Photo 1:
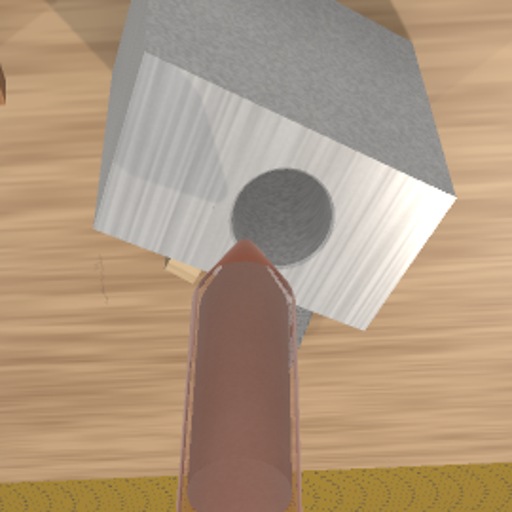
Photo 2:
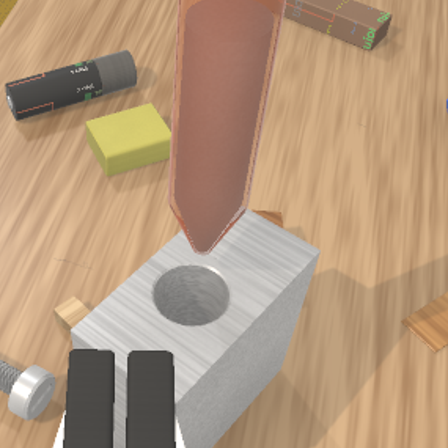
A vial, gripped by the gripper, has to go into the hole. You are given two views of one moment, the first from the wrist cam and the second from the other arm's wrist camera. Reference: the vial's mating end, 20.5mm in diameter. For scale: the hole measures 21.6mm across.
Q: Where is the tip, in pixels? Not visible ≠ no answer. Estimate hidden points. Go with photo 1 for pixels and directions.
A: (245, 250)
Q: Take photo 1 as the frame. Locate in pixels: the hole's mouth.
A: (281, 221)
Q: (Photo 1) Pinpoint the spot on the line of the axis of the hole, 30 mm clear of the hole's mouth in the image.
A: (289, 313)
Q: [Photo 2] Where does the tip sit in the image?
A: (202, 248)
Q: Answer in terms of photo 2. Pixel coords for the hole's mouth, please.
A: (191, 293)
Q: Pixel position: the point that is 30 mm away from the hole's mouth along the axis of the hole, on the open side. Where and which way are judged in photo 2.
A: (198, 219)
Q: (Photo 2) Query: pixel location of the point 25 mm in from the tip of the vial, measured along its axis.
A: (210, 178)
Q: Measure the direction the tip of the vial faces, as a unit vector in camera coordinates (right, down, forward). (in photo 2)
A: [0.02, 0.59, 0.81]
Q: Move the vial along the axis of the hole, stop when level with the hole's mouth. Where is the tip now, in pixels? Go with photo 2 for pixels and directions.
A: (199, 271)
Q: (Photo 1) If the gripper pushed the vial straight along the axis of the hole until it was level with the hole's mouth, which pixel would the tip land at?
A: (243, 221)
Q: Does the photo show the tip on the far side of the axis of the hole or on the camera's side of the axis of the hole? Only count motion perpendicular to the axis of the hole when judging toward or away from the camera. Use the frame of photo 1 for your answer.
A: camera's side
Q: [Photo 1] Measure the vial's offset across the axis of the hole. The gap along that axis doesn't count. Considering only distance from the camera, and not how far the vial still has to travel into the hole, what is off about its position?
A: It is too close to the camera
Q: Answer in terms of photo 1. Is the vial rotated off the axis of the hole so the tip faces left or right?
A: right
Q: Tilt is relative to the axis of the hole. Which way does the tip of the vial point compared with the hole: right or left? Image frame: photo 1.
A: Right
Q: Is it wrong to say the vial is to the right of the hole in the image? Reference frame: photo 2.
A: No
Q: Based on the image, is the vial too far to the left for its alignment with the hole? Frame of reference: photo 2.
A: No
